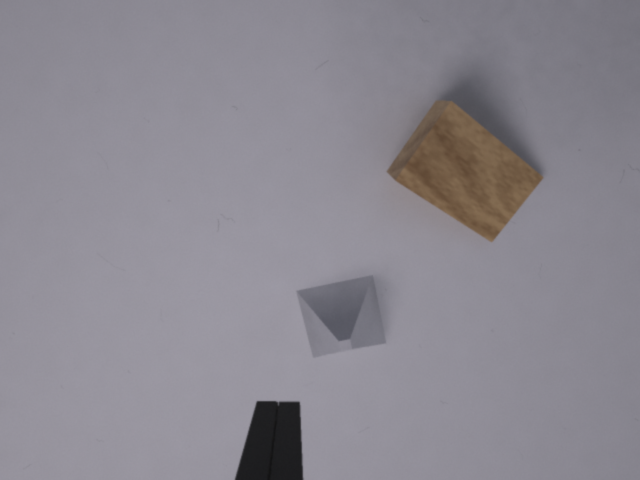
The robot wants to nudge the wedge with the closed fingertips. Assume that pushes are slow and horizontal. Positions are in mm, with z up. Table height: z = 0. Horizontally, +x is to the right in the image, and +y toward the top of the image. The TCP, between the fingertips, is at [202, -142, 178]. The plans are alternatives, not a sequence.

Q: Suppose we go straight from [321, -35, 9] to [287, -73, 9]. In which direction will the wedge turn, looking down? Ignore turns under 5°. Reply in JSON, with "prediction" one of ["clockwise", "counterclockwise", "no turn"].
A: {"prediction": "counterclockwise"}

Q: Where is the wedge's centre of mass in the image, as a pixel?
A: [454, 166]

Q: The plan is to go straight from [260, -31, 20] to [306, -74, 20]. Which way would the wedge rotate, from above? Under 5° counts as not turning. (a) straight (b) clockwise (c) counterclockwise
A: b

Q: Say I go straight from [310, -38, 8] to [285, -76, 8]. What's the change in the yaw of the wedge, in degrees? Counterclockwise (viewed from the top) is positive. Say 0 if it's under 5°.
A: 33

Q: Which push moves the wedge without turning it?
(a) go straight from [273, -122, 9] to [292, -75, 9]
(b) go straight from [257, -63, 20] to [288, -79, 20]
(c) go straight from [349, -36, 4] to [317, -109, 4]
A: (b)

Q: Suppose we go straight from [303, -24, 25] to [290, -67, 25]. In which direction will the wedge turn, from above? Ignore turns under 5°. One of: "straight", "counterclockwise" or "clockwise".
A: counterclockwise

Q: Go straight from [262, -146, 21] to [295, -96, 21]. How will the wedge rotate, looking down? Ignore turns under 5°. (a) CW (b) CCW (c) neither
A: c

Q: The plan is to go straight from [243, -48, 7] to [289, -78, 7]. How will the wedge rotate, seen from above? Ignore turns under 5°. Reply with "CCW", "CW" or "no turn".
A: no turn

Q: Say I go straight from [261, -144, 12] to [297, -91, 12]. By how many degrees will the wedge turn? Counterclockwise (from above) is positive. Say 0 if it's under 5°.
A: 0
